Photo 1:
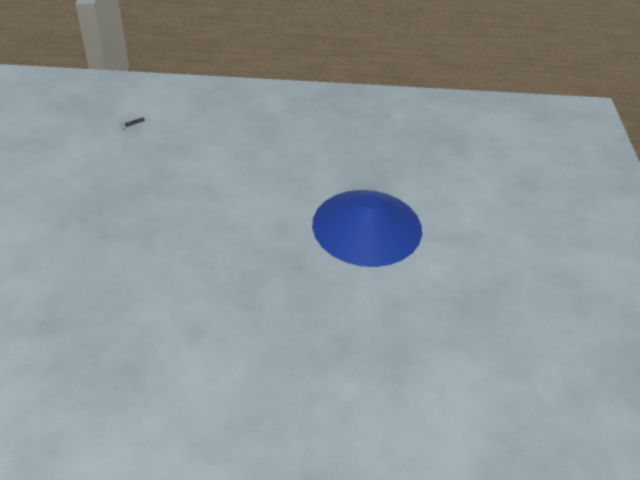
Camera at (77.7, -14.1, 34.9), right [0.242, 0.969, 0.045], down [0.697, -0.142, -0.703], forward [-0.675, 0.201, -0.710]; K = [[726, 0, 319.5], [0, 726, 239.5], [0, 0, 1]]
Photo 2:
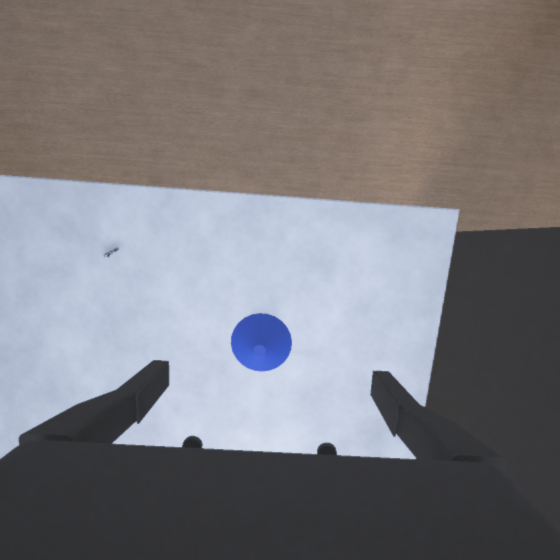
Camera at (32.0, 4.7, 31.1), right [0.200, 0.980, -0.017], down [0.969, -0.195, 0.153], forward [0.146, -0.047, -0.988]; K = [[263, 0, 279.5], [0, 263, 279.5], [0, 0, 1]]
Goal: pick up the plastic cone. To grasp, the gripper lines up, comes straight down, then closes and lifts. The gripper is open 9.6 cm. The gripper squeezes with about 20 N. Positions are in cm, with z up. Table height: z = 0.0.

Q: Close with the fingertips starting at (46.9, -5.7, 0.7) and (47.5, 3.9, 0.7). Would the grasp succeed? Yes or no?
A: No
